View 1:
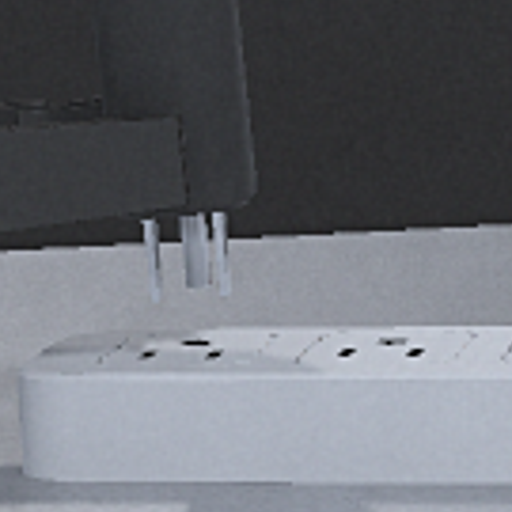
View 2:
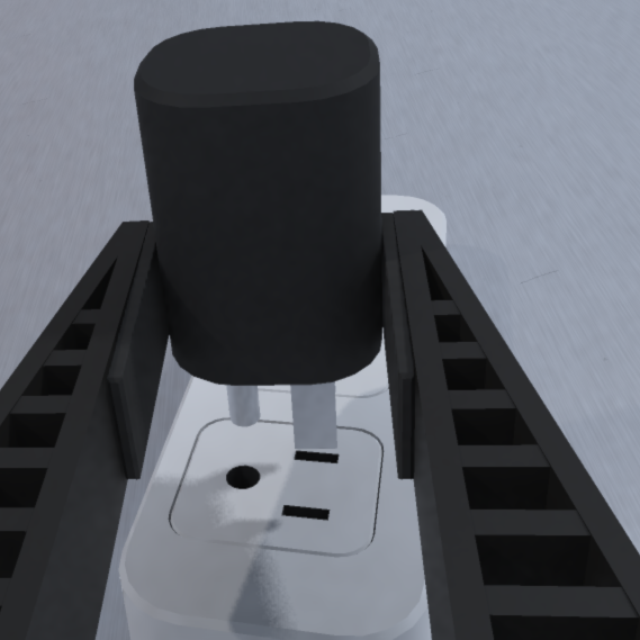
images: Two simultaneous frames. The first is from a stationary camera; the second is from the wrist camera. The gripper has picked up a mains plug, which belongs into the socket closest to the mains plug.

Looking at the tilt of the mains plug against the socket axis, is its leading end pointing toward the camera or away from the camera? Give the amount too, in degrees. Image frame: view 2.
3° away
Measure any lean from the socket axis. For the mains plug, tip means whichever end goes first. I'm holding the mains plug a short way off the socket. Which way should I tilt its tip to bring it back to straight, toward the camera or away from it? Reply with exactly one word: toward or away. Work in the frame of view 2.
toward
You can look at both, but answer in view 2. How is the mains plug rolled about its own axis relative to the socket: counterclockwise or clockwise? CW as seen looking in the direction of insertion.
Counterclockwise
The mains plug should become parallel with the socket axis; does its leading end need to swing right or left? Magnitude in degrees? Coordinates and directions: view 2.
1° left
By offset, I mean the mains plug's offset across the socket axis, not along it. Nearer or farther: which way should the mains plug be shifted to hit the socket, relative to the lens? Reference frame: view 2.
Nearer
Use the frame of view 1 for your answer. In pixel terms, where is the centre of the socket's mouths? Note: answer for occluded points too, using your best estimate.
(188, 349)
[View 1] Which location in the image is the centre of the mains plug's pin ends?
(195, 292)
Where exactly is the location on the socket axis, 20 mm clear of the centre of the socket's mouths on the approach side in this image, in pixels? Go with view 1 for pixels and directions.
(181, 242)
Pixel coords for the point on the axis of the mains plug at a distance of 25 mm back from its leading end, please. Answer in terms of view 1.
(181, 159)
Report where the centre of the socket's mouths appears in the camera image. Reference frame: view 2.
(279, 480)
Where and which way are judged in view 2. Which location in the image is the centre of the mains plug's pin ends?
(282, 418)
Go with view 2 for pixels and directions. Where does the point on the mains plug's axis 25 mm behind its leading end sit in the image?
(272, 285)
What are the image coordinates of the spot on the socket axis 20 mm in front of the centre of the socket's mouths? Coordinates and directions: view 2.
(272, 379)
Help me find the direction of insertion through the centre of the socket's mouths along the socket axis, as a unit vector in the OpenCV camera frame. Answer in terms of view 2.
[0.09, 0.88, 0.47]
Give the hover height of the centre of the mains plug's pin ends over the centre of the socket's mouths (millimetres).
10.7
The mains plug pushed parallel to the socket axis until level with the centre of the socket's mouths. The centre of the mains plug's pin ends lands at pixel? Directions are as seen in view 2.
(286, 471)
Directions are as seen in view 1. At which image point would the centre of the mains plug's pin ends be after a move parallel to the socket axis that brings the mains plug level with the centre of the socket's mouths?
(199, 349)
